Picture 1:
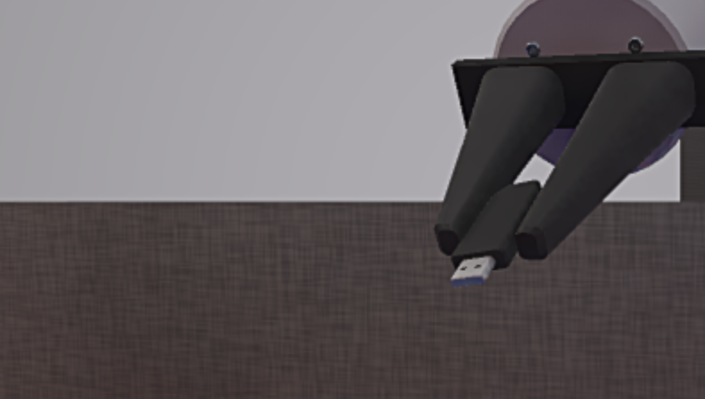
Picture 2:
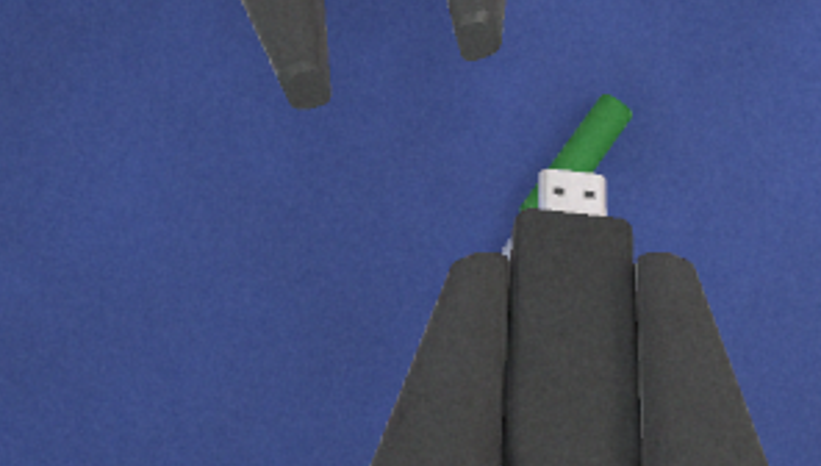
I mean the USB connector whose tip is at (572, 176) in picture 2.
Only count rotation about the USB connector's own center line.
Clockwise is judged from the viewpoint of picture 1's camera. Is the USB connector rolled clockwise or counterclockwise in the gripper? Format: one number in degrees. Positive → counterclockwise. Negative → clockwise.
+12
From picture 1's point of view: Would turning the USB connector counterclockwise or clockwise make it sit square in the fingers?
Clockwise
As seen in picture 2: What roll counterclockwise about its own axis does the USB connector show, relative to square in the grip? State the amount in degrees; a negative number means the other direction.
-12
